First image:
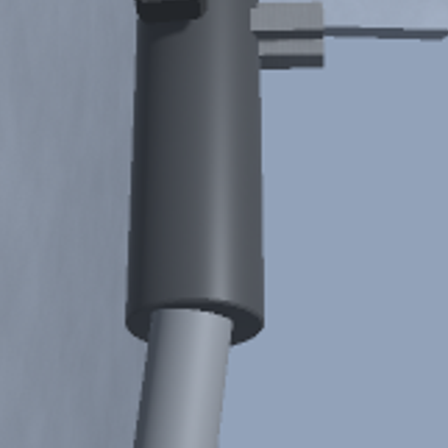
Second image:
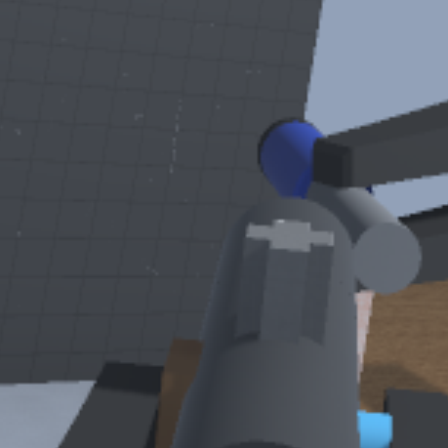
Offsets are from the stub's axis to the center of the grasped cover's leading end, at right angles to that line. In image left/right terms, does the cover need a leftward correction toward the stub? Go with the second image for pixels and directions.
No
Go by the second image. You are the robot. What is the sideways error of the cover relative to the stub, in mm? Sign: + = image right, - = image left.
-12.6 mm
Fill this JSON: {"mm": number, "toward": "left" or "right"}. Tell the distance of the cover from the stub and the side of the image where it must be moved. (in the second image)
{"mm": 12.6, "toward": "right"}
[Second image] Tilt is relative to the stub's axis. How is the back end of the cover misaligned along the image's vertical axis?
Tilted down
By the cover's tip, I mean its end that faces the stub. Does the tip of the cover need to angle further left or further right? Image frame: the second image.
Further left
